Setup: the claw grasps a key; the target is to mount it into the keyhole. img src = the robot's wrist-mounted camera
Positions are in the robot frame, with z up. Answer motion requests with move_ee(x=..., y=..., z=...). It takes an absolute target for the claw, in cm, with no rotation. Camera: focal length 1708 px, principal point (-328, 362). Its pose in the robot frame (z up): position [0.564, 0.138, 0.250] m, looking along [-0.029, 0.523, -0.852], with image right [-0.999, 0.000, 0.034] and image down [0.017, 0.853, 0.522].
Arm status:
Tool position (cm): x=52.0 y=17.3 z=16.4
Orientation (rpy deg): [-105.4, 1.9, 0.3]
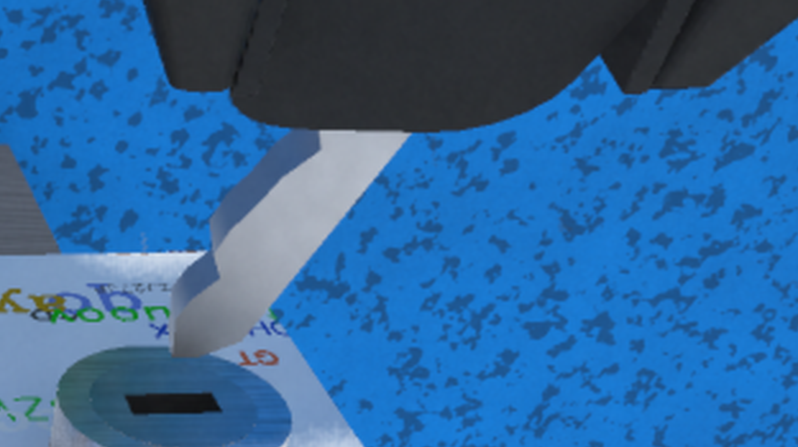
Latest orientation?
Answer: [-105.4, 1.9, 0.3]
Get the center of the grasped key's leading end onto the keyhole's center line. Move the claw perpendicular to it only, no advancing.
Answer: move_ee(x=52.0, y=17.3, z=16.5)
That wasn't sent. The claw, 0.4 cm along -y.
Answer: move_ee(x=52.0, y=16.9, z=16.4)
